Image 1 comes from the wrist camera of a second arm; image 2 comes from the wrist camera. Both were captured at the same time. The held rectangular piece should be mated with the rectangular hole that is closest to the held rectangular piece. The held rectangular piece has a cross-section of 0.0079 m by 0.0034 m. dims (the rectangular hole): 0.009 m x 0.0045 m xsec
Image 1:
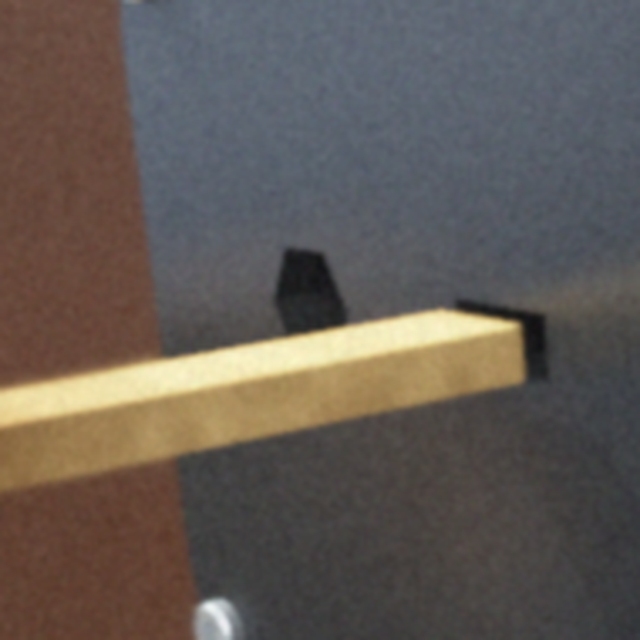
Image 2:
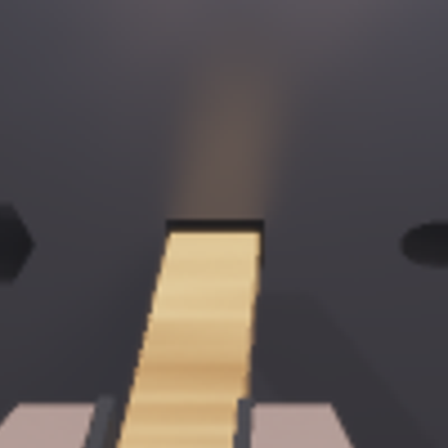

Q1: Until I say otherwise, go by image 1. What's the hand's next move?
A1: It's lined up and straight, so slide it straight in.

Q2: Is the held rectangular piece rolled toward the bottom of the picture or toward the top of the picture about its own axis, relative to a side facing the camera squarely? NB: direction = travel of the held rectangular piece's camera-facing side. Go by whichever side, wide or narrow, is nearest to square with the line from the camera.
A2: Down
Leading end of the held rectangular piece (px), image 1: (482, 346)
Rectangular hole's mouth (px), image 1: (501, 342)
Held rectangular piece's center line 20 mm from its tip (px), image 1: (200, 401)
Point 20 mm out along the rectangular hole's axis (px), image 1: (222, 396)
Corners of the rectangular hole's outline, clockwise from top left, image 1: (454, 298), (544, 313), (550, 387), (460, 369)
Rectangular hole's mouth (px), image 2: (215, 245)
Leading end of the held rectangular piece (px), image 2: (214, 250)
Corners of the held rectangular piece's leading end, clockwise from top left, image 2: (170, 231), (258, 231), (258, 269), (170, 269)
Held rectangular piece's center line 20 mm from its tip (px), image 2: (201, 329)
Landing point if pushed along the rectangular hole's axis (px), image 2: (215, 245)
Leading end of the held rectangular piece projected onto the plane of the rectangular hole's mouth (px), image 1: (501, 342)
